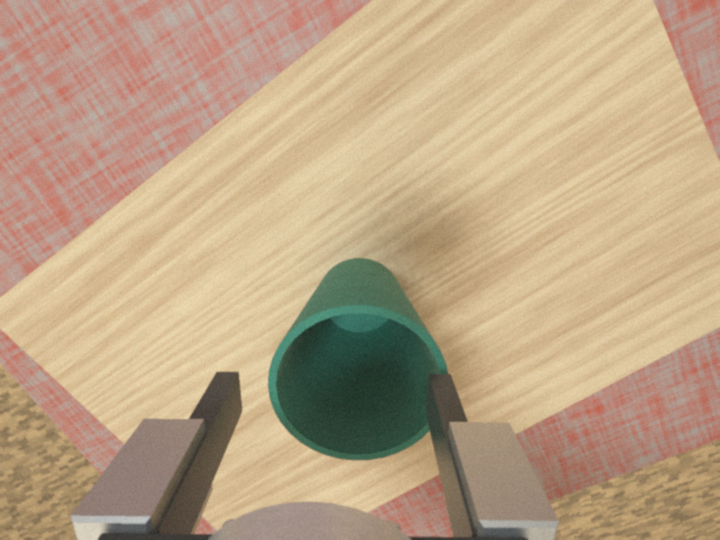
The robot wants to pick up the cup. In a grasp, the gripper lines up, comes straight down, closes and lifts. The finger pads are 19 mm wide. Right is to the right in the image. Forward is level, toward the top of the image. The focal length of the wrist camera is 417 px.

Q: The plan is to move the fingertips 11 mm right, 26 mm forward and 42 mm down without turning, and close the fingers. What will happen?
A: It's held firmly, and lifts cleanly.

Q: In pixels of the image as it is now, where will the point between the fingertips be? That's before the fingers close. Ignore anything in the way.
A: (360, 292)

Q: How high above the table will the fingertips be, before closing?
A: 63 mm
